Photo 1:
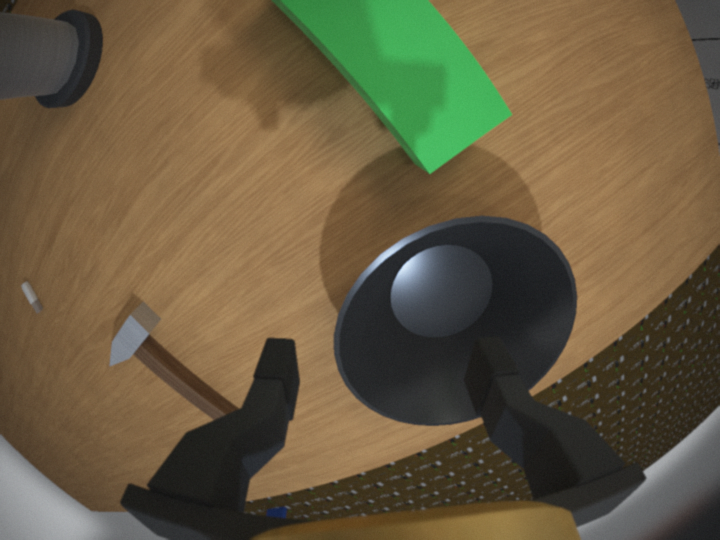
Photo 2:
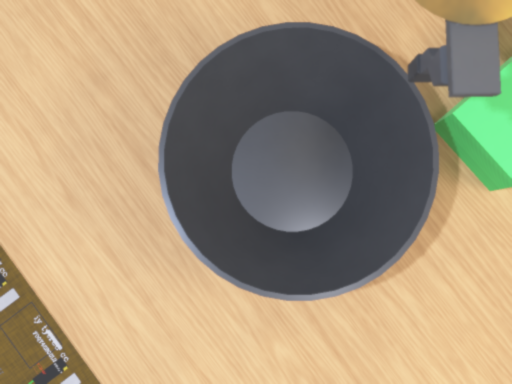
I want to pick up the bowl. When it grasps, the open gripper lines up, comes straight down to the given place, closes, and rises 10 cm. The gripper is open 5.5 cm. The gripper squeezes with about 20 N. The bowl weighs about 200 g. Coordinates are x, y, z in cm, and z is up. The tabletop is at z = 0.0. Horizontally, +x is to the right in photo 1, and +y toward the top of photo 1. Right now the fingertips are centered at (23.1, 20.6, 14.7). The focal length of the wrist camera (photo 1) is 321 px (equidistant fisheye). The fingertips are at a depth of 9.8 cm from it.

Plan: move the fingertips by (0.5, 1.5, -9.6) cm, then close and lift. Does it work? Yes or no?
No

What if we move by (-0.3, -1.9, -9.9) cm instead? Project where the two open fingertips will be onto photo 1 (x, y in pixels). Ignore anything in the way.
(320, 276) and (410, 277)

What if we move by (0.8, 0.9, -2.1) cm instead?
(327, 305) and (477, 305)

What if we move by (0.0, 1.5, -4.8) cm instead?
(311, 258) and (440, 259)

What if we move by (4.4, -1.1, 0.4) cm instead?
(436, 393) and (570, 377)

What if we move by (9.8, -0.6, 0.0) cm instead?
(566, 360) and (650, 345)

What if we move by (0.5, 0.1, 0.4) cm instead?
(313, 367) and (488, 363)

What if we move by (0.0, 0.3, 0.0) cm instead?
(296, 354) and (470, 353)

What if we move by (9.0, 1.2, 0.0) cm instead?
(567, 321) and (657, 312)
